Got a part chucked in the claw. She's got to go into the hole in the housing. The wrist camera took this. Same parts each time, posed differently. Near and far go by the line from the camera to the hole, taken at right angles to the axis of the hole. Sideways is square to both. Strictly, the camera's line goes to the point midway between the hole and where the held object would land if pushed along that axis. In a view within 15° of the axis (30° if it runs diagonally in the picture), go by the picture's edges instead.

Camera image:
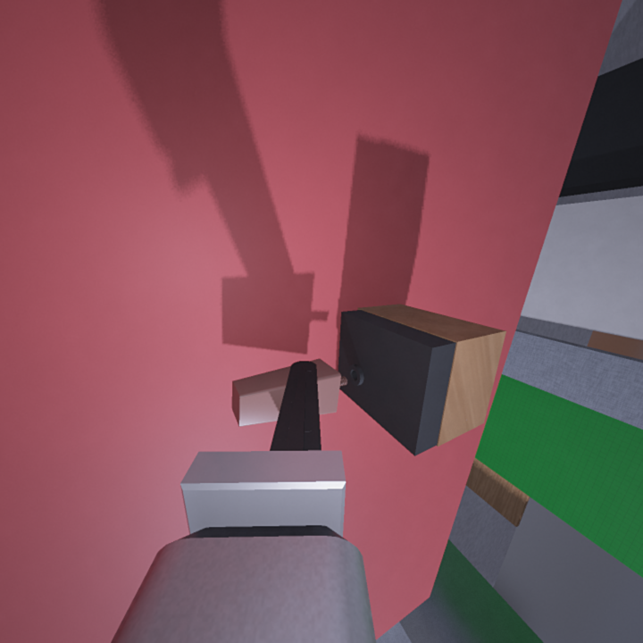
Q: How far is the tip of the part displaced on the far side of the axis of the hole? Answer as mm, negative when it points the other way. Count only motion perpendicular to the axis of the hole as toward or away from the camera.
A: 0.7

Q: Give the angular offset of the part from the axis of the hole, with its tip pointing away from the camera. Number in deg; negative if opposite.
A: 4

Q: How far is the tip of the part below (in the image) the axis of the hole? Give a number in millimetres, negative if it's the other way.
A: 1.9

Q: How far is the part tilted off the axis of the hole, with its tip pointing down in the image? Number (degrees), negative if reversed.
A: 2
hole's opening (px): (353, 375)

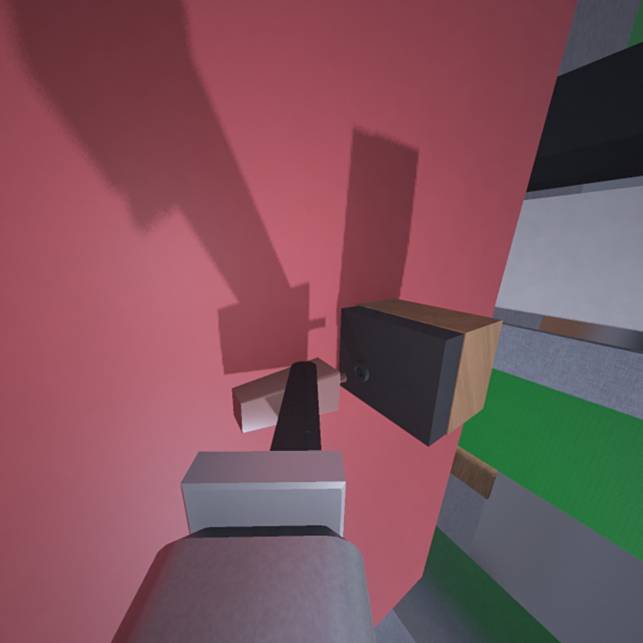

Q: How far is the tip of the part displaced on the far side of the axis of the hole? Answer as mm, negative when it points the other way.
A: 4.5

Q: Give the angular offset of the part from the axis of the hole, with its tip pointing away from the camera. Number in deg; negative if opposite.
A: -1

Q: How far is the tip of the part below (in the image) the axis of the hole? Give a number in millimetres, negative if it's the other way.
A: 0.3

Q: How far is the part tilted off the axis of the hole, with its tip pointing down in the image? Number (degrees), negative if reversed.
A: 2
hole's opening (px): (358, 371)

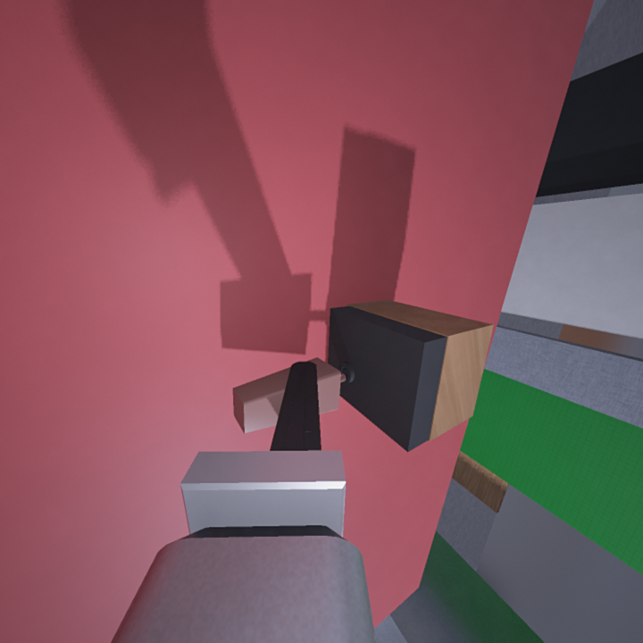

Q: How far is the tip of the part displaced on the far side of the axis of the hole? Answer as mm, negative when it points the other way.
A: 2.5

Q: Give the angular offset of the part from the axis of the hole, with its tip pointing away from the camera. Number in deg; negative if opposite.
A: 4

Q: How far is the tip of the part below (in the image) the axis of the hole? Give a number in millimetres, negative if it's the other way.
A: 2.8

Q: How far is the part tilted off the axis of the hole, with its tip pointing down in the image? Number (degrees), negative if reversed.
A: -1
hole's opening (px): (344, 372)

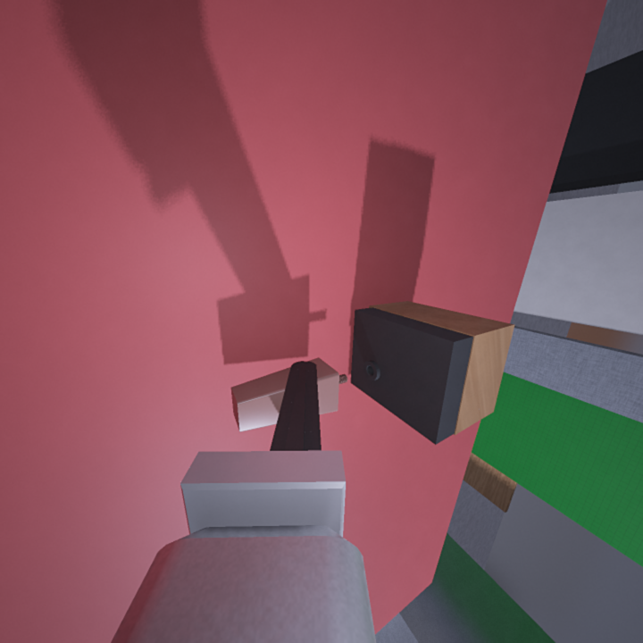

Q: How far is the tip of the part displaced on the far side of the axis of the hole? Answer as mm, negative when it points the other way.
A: -0.1

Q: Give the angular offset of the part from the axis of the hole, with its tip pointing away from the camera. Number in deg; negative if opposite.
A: -2

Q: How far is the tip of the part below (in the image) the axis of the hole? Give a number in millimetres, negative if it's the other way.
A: -0.1

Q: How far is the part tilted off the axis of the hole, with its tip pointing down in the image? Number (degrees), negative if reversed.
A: 1
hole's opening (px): (370, 370)

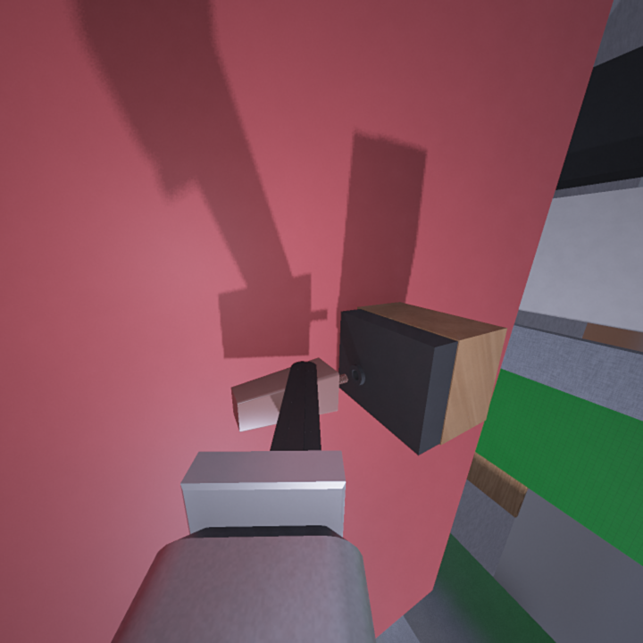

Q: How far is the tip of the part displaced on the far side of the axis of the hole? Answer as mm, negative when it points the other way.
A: 0.0

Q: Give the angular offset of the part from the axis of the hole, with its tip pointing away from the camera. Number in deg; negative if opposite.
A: 0

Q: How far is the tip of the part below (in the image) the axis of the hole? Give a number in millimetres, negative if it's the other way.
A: 0.0

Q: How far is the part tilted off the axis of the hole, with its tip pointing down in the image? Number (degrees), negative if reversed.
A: 0
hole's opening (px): (355, 375)

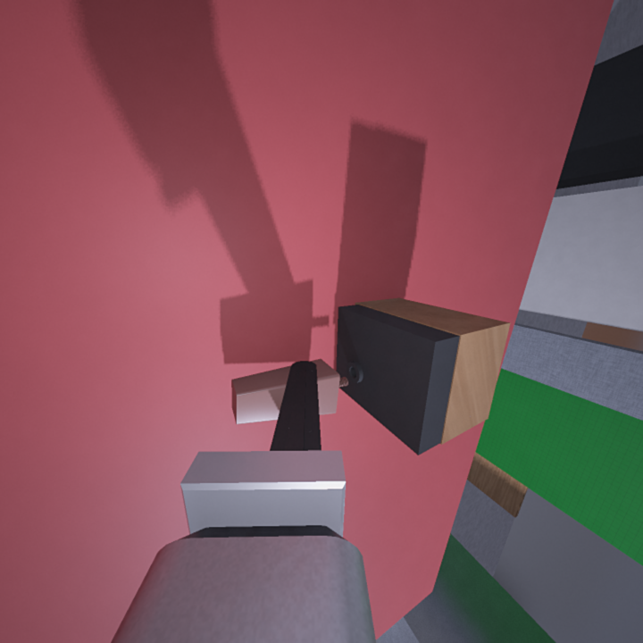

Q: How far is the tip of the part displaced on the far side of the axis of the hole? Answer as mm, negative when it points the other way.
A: 4.8

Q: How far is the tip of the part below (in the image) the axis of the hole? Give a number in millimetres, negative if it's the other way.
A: 4.4

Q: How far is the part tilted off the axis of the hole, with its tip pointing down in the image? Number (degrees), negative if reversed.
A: 5
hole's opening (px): (352, 372)

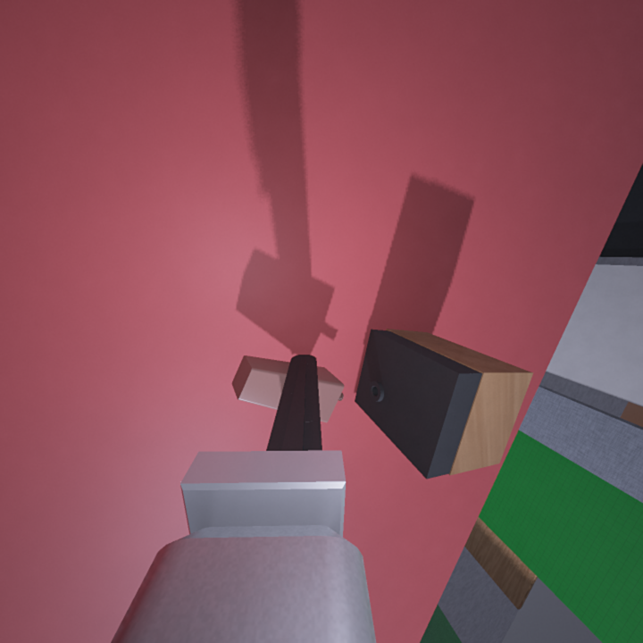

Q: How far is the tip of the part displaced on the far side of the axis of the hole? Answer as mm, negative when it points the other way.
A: 3.3

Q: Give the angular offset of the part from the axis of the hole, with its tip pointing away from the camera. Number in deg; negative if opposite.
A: 14

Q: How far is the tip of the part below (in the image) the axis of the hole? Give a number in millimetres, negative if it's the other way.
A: 2.6

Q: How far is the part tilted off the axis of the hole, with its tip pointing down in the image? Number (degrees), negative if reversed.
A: 10
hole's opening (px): (374, 391)

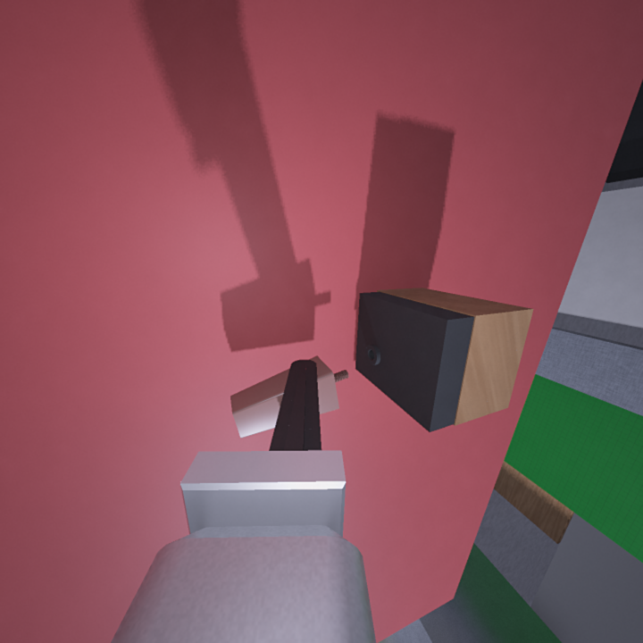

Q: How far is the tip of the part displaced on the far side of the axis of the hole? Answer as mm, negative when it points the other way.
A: -1.3

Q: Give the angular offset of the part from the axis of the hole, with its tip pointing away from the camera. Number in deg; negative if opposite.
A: -5

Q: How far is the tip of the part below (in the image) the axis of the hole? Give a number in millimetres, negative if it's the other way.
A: 9.4

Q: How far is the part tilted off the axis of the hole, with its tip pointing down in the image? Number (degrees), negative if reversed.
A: -9
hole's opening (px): (370, 355)
